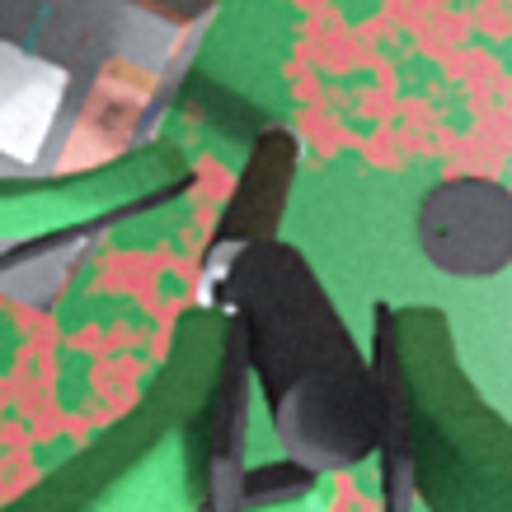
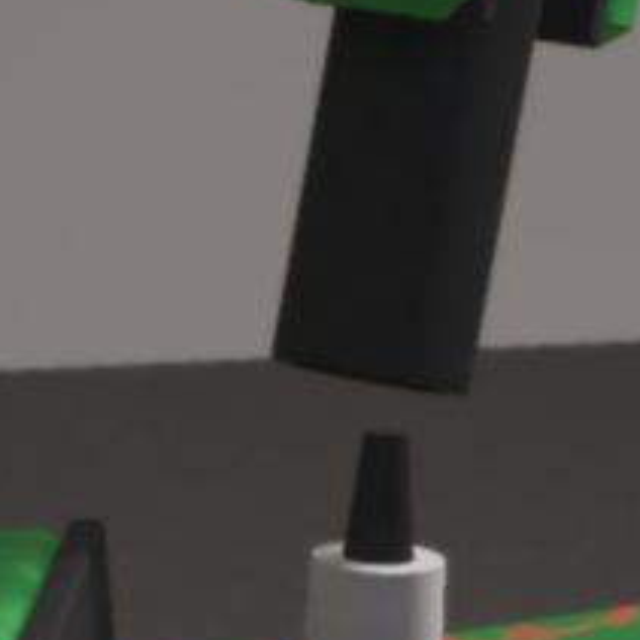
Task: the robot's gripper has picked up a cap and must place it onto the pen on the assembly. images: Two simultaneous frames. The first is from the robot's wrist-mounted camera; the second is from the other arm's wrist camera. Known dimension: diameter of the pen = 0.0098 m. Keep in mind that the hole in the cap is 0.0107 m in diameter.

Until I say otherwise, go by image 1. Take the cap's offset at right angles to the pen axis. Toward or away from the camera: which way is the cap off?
Toward the camera
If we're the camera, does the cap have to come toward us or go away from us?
away from us
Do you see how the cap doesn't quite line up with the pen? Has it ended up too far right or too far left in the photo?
It's ended up too far right.
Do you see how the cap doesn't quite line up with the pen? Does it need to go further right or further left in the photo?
It needs to go further left.
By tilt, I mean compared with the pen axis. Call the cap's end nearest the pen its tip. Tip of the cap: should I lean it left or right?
Right.
